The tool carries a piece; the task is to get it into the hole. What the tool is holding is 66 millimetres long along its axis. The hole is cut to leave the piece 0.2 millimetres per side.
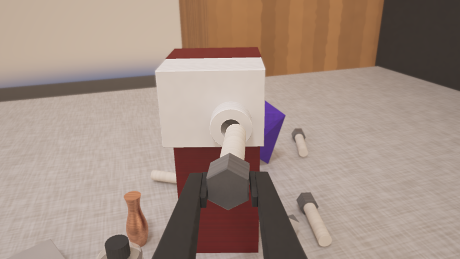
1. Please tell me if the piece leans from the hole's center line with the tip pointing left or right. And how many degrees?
3° right

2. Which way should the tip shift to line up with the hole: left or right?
Left

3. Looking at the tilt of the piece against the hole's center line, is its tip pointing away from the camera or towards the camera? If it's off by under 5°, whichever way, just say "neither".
neither

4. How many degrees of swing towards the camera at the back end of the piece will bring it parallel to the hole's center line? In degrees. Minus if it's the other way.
-3

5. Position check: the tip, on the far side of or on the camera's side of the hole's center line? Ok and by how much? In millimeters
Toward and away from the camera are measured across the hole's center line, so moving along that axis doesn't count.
0.4 mm to the far side

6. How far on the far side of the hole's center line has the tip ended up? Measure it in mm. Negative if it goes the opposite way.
0.4

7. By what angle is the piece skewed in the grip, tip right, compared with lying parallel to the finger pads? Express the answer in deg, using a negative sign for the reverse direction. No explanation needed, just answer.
4

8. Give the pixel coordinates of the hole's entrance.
(231, 129)

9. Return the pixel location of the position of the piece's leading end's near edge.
(235, 123)

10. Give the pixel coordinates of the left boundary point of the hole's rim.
(220, 129)

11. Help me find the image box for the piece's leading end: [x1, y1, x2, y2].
[225, 123, 246, 143]

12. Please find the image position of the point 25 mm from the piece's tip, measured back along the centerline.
(233, 150)

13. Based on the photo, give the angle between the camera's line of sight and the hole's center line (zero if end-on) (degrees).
23

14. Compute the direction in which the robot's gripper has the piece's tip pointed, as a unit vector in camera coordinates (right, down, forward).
[0.07, -0.34, 0.94]

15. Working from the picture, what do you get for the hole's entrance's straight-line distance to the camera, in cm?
21.0 cm

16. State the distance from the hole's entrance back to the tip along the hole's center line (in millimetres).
6.0

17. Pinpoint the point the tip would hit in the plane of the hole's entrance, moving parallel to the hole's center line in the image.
(235, 129)

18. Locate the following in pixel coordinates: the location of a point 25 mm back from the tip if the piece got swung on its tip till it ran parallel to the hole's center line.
(236, 152)
